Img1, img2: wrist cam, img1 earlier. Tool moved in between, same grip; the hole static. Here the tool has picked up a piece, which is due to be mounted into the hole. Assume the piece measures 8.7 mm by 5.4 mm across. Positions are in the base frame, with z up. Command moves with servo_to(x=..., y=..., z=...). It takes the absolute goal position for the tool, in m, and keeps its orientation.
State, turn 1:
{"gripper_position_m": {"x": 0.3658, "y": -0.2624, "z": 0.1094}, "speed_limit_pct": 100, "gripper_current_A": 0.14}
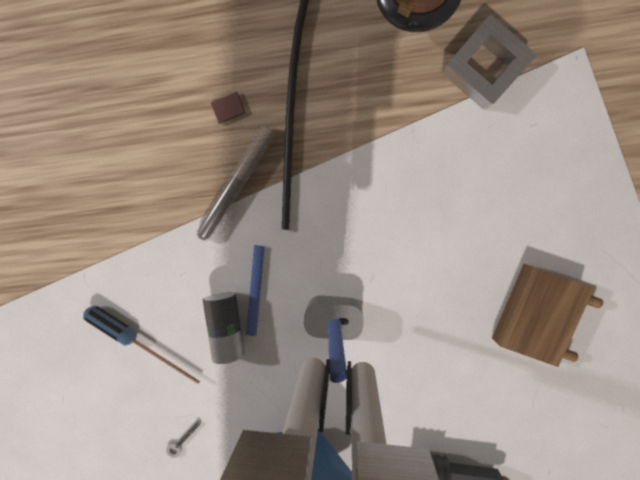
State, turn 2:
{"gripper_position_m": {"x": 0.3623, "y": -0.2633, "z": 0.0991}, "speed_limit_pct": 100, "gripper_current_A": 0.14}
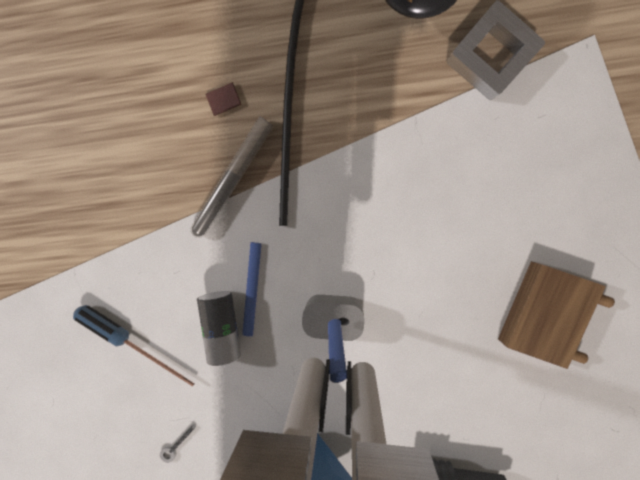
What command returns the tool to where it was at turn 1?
servo_to(x=0.3658, y=-0.2624, z=0.1094)

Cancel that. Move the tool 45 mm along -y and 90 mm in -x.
servo_to(x=0.2723, y=-0.3083, z=0.0991)
